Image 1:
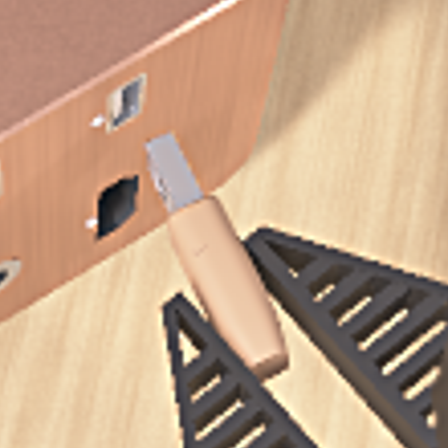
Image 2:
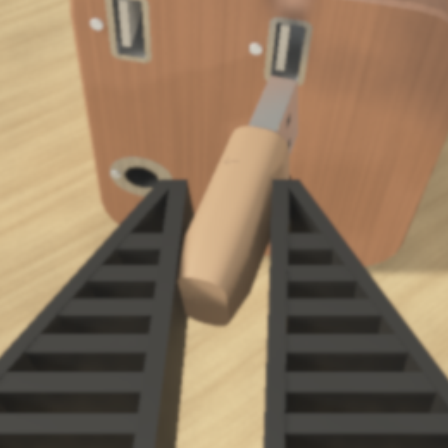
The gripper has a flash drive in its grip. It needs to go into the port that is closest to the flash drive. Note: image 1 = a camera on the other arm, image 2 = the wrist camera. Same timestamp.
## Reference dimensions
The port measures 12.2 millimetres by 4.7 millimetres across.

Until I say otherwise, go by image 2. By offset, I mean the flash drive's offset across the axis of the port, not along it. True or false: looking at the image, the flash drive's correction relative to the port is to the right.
False

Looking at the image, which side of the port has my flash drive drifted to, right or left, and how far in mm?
Right, 1 mm

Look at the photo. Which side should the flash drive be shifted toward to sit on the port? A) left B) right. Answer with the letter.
A

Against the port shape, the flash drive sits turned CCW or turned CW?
CCW

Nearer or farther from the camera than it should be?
farther

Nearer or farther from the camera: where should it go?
nearer

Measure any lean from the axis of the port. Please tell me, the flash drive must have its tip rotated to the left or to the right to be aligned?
To the left.
